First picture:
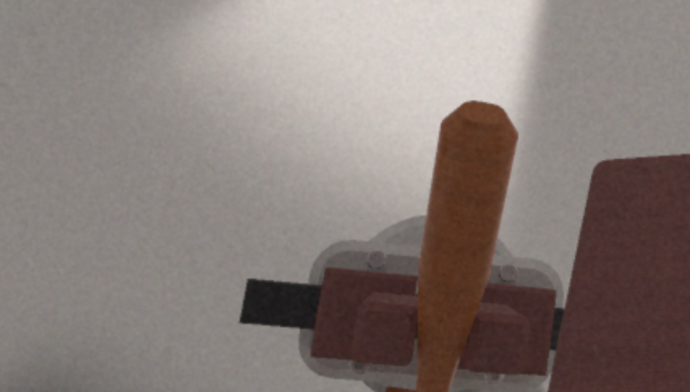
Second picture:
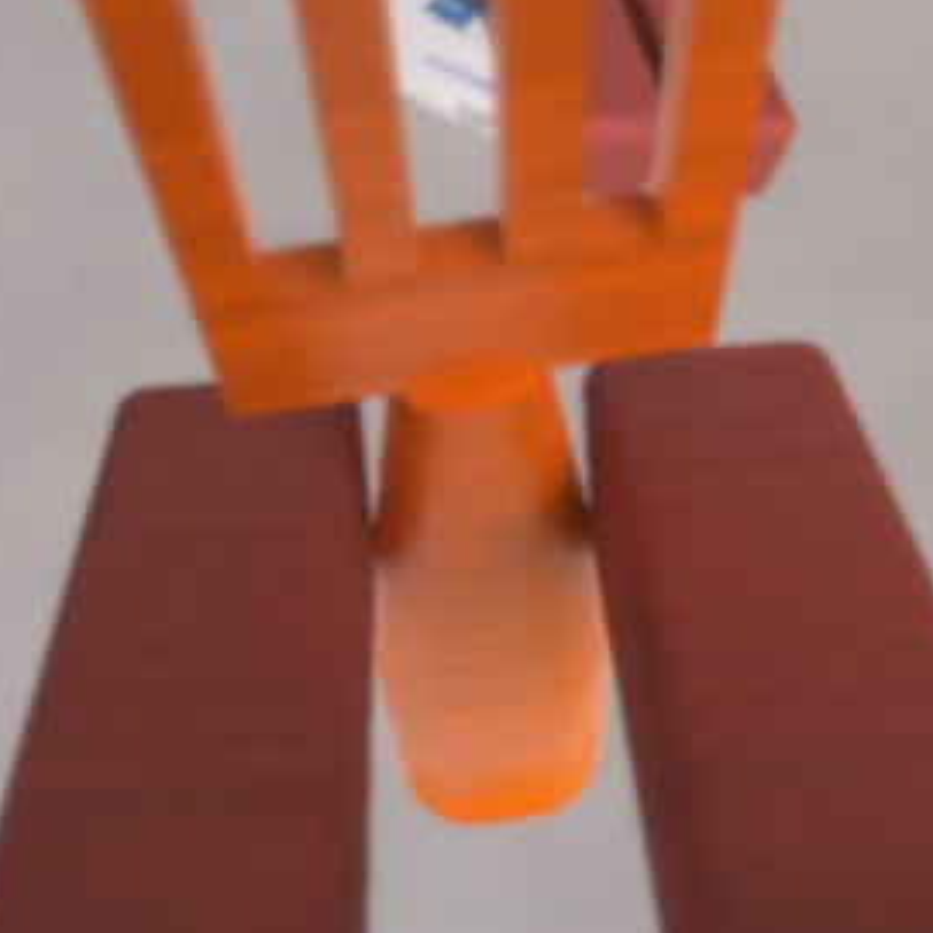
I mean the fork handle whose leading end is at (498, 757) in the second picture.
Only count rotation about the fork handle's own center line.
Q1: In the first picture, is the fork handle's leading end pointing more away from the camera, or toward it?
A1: toward
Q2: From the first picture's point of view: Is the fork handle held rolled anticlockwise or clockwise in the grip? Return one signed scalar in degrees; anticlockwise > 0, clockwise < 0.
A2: -5
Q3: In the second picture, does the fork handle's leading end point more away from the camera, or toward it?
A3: away
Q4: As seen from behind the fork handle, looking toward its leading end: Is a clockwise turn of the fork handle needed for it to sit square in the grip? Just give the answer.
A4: yes
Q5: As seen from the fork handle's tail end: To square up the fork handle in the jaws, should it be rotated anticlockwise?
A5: no
